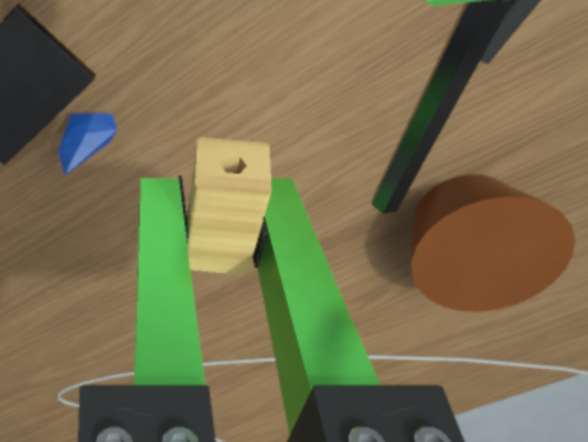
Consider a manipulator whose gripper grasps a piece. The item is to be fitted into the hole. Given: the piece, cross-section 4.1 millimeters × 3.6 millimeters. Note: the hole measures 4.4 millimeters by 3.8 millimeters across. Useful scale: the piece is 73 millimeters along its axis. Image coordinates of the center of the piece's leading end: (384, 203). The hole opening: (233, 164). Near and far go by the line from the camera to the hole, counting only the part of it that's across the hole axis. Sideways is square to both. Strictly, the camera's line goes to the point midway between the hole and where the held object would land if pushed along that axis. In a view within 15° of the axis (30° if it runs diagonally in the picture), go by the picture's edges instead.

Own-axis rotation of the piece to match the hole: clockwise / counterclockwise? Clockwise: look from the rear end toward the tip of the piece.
Clockwise
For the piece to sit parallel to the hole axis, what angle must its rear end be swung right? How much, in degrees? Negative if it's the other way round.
1
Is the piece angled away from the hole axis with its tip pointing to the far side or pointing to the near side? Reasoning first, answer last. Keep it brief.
If it were straight, the piece would be seen about 44° from end-on
It's seen about 37° from end-on
Its rear end leans 44 - 37 = 7° to the near side, so its tip points to the far side
Answer: Far side
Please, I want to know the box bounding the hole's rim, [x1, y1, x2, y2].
[220, 155, 246, 173]
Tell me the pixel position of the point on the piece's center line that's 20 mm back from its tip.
(431, 112)
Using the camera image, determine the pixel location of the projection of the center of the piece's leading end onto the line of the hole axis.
(235, 155)
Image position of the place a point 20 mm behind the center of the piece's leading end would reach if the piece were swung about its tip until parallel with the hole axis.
(438, 99)
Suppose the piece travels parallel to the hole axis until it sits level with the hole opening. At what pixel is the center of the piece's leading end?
(380, 212)
